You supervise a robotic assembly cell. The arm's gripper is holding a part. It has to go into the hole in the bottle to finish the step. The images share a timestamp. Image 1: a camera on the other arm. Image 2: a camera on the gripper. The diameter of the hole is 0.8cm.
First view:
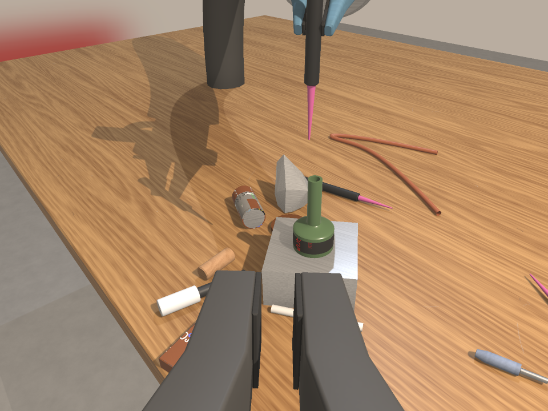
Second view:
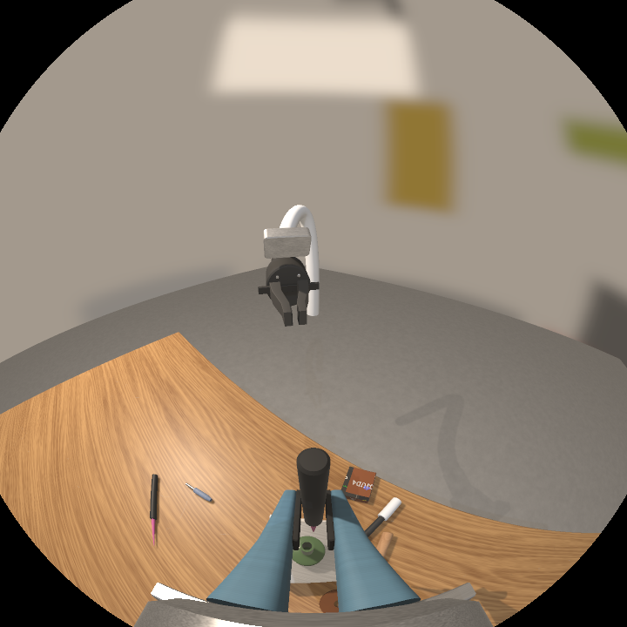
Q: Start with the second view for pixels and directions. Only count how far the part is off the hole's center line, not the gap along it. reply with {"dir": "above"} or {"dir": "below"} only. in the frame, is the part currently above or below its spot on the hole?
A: {"dir": "above"}
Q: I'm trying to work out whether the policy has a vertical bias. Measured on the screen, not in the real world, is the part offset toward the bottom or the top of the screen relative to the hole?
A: Top
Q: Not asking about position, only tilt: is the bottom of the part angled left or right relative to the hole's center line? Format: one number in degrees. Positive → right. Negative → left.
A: +1
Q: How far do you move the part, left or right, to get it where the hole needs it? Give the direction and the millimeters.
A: 4.5 mm left
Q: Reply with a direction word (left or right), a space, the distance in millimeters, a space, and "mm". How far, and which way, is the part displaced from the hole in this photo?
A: right 4.5 mm
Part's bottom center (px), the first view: [309, 139]
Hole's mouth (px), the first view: [315, 178]
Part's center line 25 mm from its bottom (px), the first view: [310, 106]
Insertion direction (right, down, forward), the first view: [0.02, 0.84, 0.55]
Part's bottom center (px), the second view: [313, 531]
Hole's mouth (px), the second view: [307, 545]
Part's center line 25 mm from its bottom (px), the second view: [313, 524]
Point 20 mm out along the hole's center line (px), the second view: [306, 543]
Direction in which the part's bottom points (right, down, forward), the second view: [0.00, 0.91, 0.40]
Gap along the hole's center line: 37.0 mm
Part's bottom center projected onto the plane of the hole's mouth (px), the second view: [312, 538]
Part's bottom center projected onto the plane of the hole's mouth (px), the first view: [308, 183]
